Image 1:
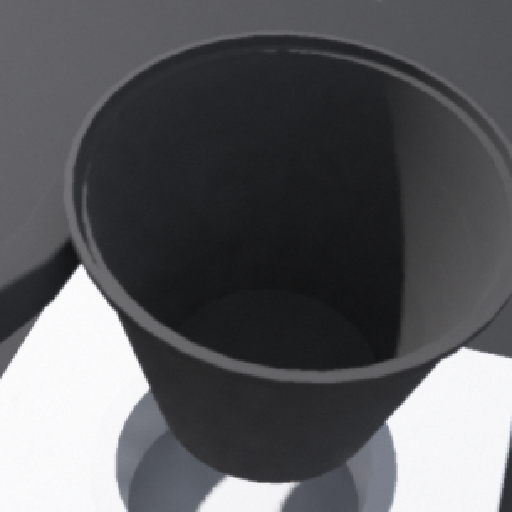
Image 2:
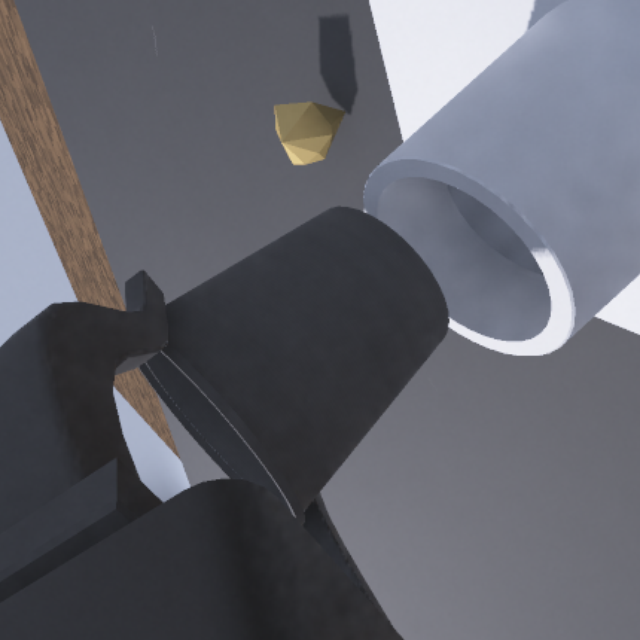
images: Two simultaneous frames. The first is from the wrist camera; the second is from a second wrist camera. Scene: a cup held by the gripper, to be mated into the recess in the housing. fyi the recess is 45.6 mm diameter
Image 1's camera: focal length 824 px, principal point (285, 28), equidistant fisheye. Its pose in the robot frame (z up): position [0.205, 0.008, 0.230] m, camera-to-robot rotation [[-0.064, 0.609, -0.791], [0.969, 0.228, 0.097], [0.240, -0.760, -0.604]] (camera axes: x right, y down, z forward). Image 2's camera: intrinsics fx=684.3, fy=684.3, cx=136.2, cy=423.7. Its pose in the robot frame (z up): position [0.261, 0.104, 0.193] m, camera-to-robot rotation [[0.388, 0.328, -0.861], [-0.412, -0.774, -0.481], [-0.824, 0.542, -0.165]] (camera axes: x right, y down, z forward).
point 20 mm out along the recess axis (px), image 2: (389, 324)
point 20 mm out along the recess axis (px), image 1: (243, 407)
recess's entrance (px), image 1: (243, 459)
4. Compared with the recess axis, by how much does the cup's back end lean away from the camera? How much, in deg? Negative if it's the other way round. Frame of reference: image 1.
-2
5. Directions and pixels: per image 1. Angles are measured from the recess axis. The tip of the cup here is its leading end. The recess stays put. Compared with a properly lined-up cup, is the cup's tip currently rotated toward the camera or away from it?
The tip is rotated 2° away from the camera.
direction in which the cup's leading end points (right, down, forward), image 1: [-0.09, 0.80, 0.59]
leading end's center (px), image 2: (378, 279)
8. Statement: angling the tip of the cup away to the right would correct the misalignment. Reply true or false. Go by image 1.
true
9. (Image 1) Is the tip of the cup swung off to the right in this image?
No.
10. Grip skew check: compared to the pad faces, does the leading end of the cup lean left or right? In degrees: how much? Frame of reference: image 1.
left, 5°
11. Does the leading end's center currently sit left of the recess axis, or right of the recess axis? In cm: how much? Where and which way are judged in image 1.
right, 0.4 cm
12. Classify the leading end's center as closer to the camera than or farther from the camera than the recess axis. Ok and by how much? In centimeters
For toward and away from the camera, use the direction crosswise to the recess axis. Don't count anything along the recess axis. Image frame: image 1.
farther, 1.0 cm
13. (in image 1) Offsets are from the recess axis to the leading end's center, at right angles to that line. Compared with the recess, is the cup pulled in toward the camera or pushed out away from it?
Pushed out
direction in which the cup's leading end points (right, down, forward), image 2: [0.76, -0.65, 0.07]
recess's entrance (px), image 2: (456, 263)
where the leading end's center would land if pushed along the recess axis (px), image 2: (417, 243)
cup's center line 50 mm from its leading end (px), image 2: (213, 420)
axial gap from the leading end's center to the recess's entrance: 1.2 cm
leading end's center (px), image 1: (271, 380)
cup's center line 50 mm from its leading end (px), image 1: (301, 188)
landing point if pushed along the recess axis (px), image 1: (269, 412)
